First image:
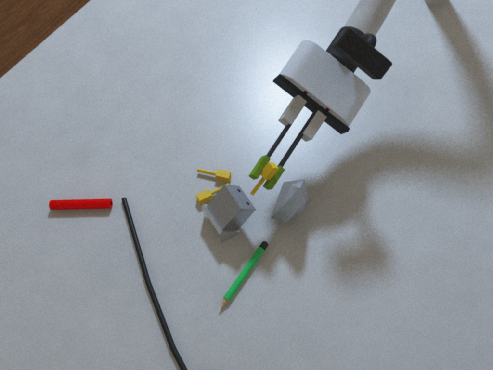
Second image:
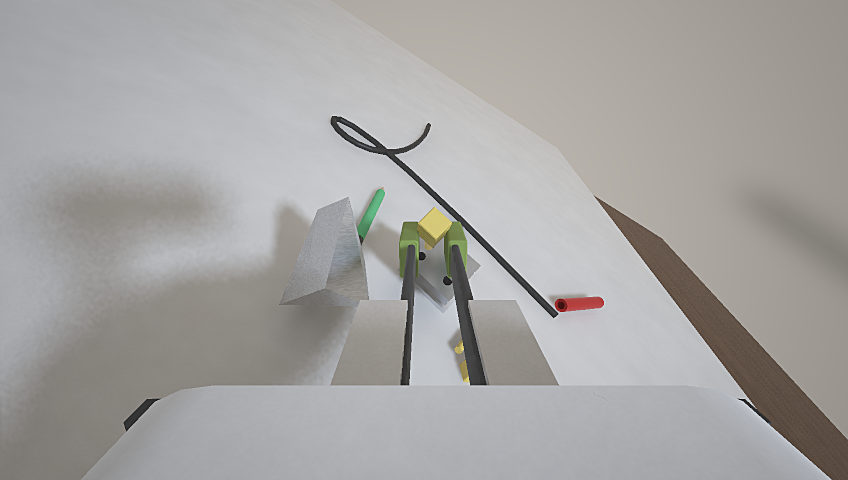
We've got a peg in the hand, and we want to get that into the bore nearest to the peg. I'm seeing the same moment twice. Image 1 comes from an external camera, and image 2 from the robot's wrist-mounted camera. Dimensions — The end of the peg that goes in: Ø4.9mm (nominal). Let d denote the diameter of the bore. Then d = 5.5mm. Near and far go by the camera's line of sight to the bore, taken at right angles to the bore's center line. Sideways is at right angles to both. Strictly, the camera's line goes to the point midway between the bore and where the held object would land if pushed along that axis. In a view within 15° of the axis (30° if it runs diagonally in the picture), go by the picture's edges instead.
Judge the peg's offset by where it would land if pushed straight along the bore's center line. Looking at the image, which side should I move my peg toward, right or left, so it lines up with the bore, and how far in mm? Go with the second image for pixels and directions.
Left, 4.2 mm

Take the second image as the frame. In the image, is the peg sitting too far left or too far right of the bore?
Right

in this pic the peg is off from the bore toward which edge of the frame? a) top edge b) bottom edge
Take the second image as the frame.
a

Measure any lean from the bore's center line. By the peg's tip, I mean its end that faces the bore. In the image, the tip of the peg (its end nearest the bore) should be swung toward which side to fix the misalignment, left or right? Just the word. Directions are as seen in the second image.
right
